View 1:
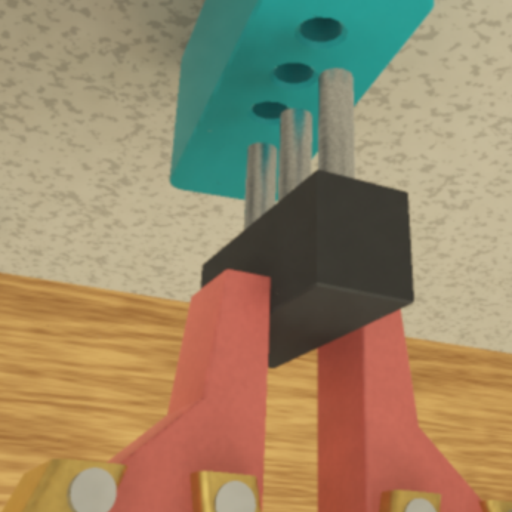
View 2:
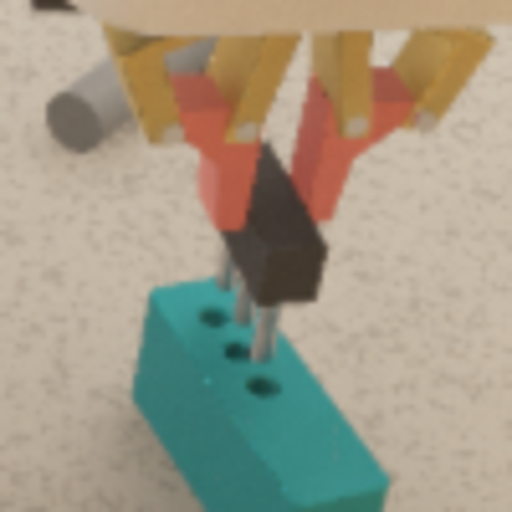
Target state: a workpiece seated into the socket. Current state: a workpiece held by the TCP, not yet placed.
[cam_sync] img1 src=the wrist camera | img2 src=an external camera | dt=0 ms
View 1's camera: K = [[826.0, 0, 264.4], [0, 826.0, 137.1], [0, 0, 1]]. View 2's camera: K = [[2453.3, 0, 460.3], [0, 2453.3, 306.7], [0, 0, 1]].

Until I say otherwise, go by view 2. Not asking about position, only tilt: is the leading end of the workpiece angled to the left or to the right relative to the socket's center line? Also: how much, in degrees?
0°

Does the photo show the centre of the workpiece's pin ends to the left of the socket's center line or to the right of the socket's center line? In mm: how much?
0 mm

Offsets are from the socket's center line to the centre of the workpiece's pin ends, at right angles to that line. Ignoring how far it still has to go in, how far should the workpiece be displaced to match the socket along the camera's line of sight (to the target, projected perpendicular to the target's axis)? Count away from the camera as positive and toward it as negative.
-1 mm

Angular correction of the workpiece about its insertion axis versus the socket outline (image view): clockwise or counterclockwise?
counterclockwise

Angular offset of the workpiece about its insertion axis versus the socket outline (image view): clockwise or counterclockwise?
clockwise
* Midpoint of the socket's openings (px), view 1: (293, 76)
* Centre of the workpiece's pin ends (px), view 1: (296, 116)
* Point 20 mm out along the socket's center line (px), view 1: (291, 192)
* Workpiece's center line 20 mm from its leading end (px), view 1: (294, 239)
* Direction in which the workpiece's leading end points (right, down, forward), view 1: [0.03, -0.87, 0.49]
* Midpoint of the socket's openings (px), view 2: (238, 350)
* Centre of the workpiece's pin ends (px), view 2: (242, 319)
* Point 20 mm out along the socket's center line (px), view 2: (253, 276)
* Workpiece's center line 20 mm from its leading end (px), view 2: (258, 244)
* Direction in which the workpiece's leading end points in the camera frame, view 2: [-0.21, 0.78, 0.59]
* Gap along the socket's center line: 8 mm
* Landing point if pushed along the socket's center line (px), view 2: (237, 347)
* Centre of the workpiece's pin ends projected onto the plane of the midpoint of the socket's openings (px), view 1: (296, 73)

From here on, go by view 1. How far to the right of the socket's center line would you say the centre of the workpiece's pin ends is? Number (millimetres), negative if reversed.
0

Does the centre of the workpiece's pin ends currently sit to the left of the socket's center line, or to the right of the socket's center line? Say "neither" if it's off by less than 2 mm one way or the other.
neither

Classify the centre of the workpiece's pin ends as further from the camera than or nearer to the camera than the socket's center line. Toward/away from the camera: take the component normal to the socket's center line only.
Nearer

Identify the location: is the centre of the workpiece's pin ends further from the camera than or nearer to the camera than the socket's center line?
Nearer
